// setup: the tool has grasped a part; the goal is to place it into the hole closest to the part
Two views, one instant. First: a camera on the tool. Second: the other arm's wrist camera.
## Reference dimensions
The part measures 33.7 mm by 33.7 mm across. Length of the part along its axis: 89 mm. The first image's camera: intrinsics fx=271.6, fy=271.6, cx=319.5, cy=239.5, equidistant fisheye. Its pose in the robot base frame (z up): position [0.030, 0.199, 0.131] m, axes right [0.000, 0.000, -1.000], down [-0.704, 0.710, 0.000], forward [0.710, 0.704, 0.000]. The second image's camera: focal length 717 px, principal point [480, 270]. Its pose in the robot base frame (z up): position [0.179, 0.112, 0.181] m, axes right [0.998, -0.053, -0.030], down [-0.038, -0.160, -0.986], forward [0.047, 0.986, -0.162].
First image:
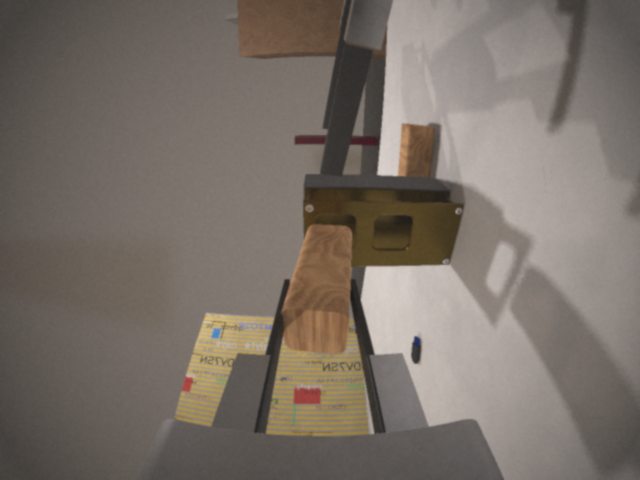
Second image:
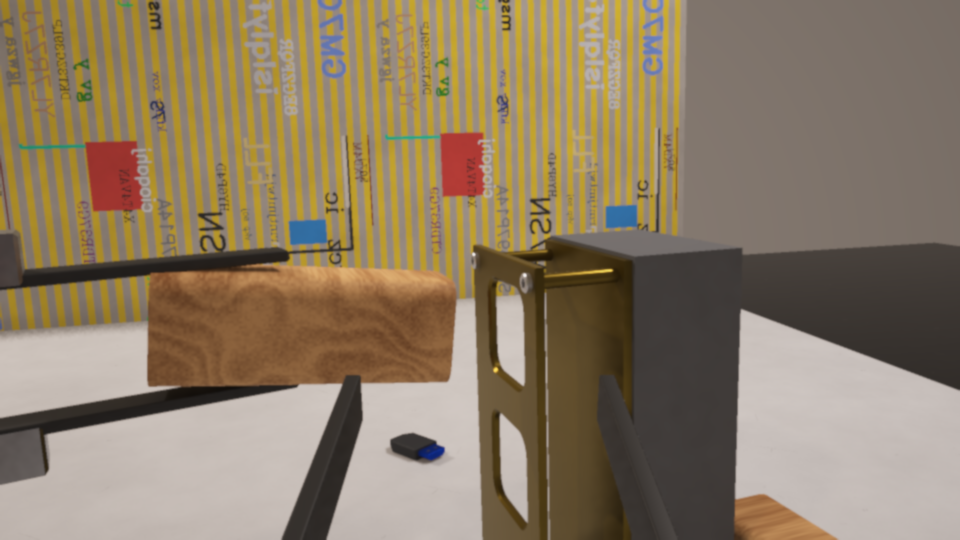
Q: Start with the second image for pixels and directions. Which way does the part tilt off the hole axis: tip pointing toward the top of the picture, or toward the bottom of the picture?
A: Down
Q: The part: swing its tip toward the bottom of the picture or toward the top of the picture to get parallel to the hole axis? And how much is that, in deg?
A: Up, 6.3°
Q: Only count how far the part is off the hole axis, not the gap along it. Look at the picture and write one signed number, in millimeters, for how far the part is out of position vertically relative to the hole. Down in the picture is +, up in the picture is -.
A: -5 mm
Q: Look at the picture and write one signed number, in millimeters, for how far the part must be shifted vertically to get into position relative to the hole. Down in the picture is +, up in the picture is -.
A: +5 mm
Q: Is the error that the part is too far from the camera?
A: No
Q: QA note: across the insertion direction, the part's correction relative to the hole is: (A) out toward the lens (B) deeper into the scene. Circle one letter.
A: B
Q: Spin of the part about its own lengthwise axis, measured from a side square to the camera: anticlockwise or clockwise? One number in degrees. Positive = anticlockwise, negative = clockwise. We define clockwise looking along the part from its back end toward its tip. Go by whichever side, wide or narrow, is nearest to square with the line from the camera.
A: -12.3
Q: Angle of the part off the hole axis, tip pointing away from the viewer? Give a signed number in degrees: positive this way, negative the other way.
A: 1.3
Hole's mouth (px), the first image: [335, 233]
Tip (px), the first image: [329, 244]
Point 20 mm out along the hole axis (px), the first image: [336, 245]
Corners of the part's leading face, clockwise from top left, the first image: [307, 223], [352, 226], [349, 263], [308, 261]
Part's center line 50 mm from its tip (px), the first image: [322, 285]
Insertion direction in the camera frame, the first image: [0.00, -0.50, 0.87]
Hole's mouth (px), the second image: [505, 332]
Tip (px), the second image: [440, 324]
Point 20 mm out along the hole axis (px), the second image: [450, 338]
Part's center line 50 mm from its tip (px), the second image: [288, 322]
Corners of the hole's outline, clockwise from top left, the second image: [487, 276], [521, 292], [523, 394], [490, 366]
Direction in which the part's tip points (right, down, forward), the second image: [0.95, 0.03, 0.31]
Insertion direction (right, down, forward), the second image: [0.95, -0.08, 0.30]
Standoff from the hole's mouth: 24 mm
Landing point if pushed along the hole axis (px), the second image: [507, 317]
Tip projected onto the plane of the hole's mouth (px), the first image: [328, 229]
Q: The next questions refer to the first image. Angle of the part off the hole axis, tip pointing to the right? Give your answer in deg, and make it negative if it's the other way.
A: 6.5
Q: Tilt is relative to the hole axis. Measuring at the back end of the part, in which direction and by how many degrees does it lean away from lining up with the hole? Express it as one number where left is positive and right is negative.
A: +6.5°
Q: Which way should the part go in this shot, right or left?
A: It should go right.
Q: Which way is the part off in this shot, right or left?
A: It's off to the left.
